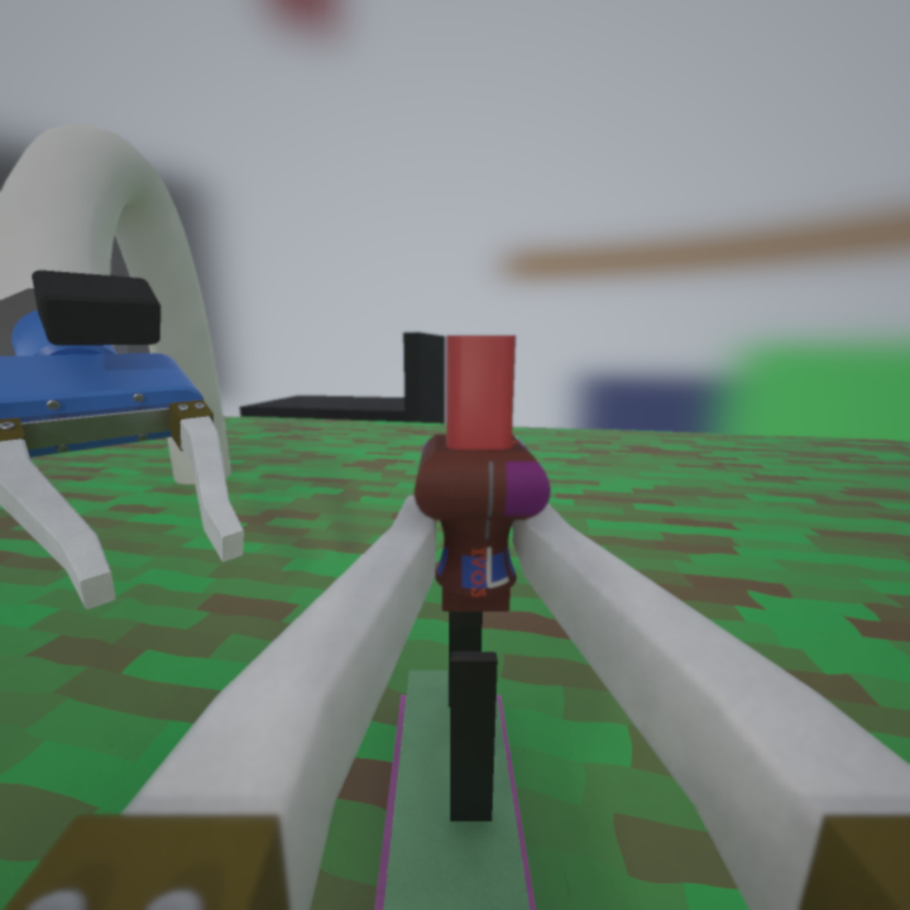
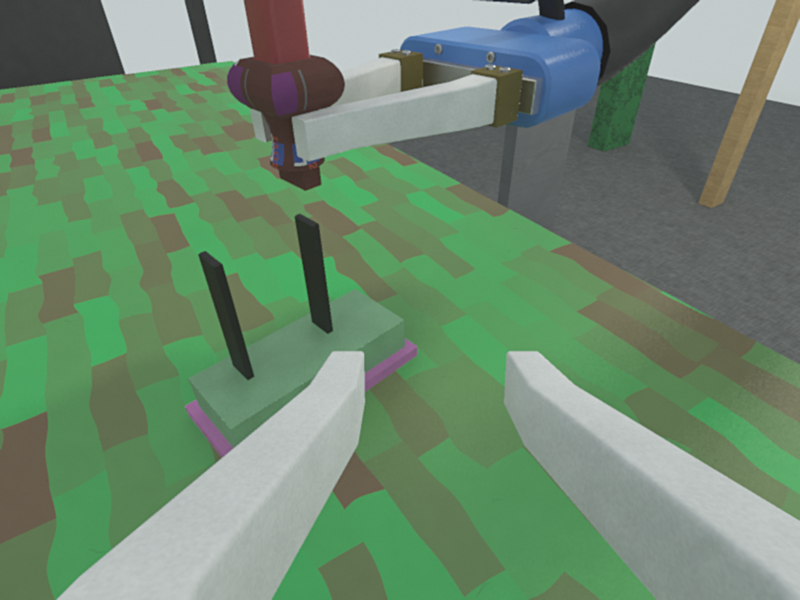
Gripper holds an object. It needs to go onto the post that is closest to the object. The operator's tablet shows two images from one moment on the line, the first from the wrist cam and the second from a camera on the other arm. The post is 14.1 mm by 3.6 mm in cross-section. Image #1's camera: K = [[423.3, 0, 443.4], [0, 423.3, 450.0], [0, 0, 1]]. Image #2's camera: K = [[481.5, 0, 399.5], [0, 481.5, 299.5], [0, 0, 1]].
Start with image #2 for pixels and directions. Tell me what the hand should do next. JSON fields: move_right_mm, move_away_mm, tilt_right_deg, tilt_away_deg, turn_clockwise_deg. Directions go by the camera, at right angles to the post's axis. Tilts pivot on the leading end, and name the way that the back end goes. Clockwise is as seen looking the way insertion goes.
{"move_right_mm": 0.0, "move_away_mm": 0.0, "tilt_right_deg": 0, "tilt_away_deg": 0, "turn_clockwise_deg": 0}
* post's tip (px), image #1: (473,653)
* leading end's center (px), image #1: (474,602)
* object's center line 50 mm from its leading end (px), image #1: (477,434)
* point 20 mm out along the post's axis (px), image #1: (474,594)
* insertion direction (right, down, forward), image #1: [0.00, 0.97, 0.23]
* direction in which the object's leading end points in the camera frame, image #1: [0.00, 0.97, 0.23]
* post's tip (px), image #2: (306,218)
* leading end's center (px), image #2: (300,181)
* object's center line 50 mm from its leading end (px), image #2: (281,52)
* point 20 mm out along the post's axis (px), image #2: (299,175)
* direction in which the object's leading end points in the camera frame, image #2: [0.02, 0.80, 0.60]
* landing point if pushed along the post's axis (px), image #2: (306,218)
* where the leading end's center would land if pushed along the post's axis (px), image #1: (473,653)
